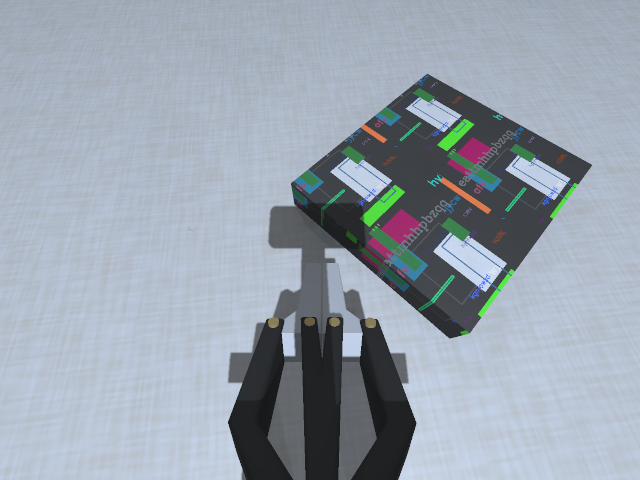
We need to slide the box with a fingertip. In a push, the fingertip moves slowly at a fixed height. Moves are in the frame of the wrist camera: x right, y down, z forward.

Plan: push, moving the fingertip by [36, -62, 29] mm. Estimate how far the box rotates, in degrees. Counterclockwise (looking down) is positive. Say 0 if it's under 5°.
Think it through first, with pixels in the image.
The push goes from [322, 275] to [373, 180].
In the image, it goes mostly up.
The center of mass is at [436, 185]. Projected to the push's height, it's at [439, 180].
The push's line passes left of the center of mass.
Pushing up, left of the center of mass, turns it clockwise.
Answer: -17
